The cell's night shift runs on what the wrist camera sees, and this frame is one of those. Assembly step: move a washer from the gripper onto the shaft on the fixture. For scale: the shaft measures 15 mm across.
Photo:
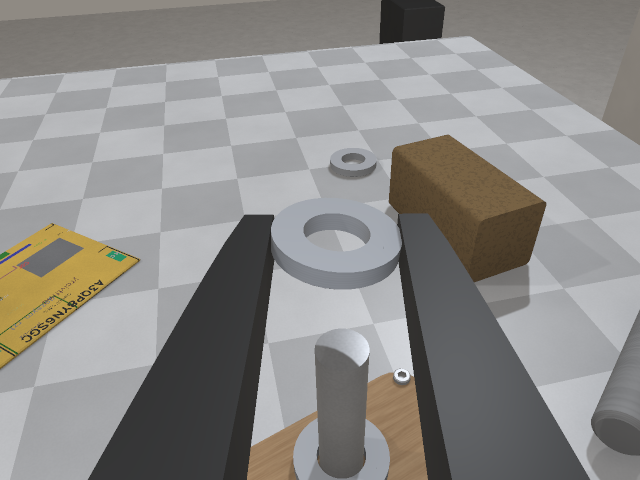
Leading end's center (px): [335, 248]
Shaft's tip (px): [342, 348]
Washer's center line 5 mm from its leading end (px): [336, 232]
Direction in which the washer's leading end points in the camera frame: [-0.08, 0.81, 0.58]
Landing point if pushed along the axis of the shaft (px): [335, 323]
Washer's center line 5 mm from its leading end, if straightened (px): [334, 232]
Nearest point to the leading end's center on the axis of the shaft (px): [342, 272]
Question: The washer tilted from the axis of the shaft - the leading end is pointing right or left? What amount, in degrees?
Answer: Left, 5°
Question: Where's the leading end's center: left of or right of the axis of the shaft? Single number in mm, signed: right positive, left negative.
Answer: -1.8
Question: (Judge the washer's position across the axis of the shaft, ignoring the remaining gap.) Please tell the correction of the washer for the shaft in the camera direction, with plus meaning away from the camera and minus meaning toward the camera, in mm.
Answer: -9.4 mm
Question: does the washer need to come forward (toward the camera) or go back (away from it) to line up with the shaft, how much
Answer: forward, 9.4 mm
